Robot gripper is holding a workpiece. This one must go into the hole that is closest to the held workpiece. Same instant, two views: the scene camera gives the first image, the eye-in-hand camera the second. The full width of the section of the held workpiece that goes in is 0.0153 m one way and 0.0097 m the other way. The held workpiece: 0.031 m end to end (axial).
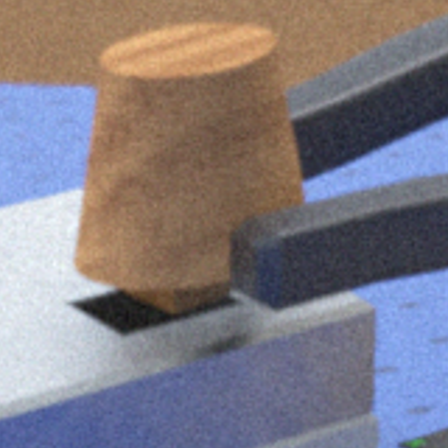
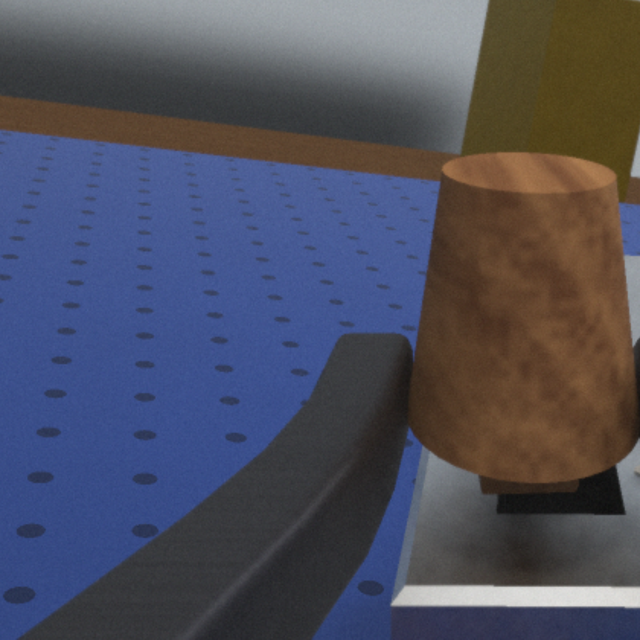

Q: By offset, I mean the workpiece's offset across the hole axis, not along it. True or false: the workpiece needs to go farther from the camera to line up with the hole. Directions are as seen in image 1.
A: True
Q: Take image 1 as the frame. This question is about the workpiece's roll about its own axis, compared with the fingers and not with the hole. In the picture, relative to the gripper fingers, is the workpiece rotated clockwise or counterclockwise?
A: It's rotated counterclockwise.
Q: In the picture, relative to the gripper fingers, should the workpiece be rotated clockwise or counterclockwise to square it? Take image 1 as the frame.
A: It should be rotated clockwise.
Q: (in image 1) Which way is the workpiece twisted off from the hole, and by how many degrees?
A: Counterclockwise, 7°
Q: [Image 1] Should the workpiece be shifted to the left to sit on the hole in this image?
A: Yes
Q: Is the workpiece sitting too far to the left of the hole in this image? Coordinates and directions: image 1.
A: No
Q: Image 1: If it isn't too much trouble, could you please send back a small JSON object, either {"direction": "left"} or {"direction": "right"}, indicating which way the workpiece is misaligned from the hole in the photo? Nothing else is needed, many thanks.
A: {"direction": "right"}
